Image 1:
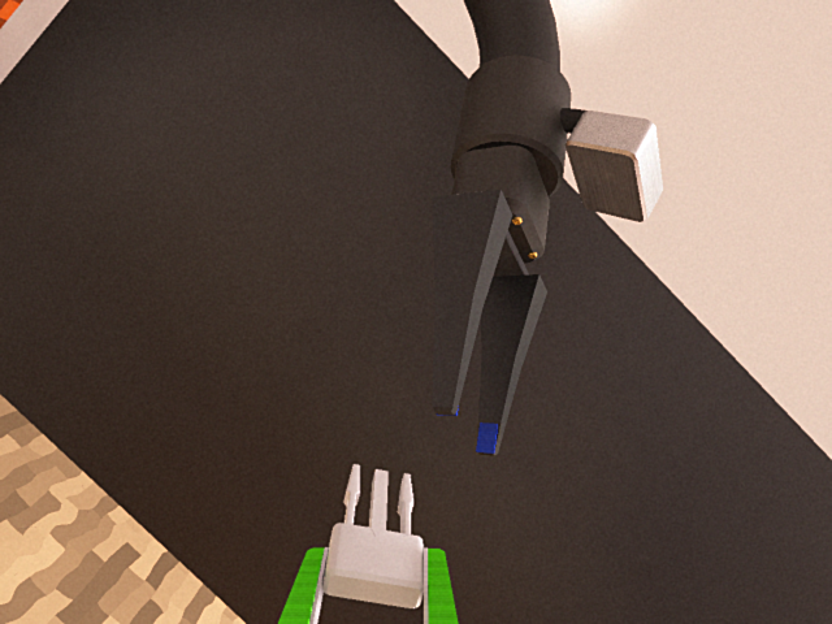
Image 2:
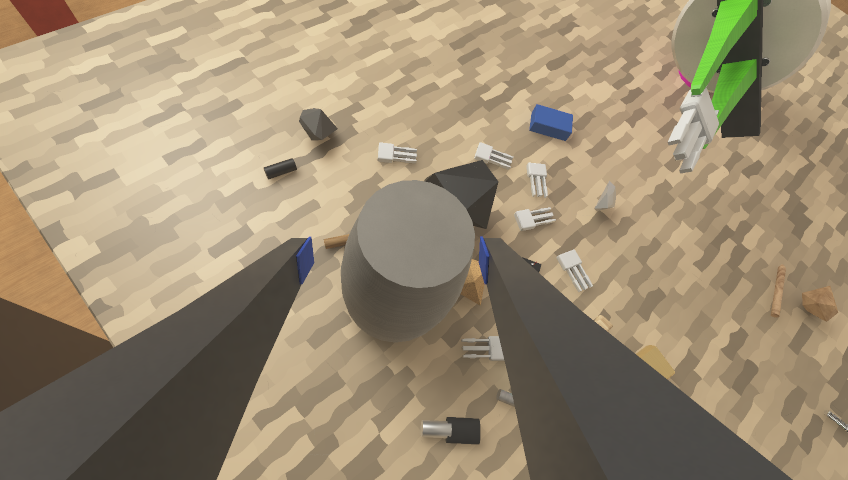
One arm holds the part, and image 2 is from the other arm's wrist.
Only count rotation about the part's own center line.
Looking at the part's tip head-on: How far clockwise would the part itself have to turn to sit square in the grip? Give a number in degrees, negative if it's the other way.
13
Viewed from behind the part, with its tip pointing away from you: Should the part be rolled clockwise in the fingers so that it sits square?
no
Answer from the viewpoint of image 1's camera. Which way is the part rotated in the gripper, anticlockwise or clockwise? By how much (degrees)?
clockwise, 13°
